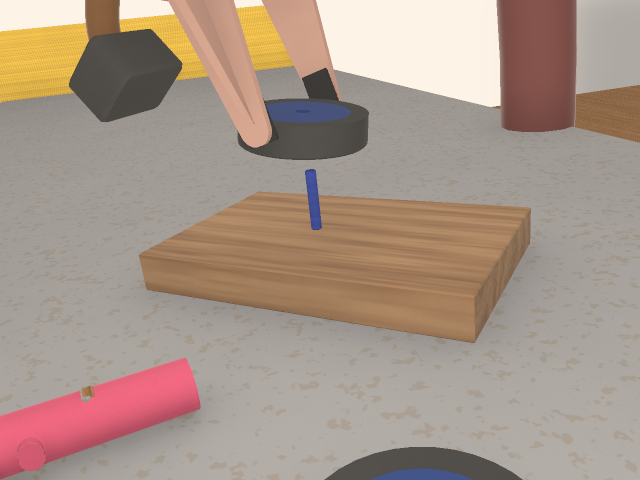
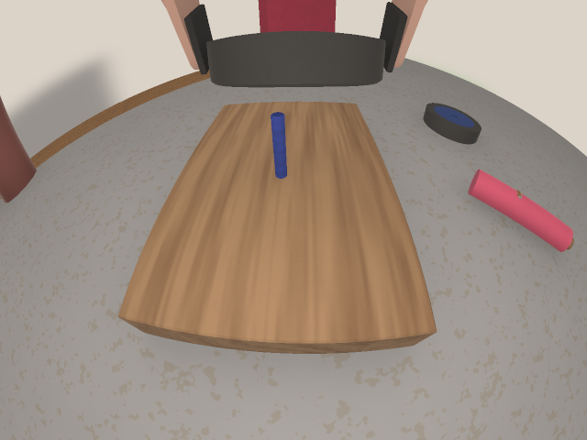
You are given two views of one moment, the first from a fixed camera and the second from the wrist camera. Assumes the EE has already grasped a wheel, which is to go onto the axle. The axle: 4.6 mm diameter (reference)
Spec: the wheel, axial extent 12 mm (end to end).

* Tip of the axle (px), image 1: [310, 170]
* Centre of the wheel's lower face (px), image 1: [303, 142]
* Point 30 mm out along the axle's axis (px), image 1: [302, 97]
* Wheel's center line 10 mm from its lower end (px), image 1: [303, 117]
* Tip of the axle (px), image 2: [277, 114]
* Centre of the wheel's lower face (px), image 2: [296, 73]
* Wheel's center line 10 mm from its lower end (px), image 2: [296, 42]
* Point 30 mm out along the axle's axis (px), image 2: [272, 22]
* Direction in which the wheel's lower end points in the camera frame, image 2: [0.01, 0.76, 0.65]
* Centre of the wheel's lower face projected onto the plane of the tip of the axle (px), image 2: [297, 111]
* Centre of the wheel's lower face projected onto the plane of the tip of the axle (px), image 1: [306, 174]
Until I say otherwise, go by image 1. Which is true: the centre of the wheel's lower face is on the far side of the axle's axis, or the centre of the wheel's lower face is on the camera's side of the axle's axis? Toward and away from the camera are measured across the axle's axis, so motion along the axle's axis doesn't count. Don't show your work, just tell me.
Camera's side
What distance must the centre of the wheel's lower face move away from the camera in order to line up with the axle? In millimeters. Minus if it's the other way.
6.4
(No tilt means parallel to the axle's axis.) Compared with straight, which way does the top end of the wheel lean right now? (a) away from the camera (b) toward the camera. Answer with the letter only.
b
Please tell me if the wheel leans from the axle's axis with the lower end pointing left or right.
Left
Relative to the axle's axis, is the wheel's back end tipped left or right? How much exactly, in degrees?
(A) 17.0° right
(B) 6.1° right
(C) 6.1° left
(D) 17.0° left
B
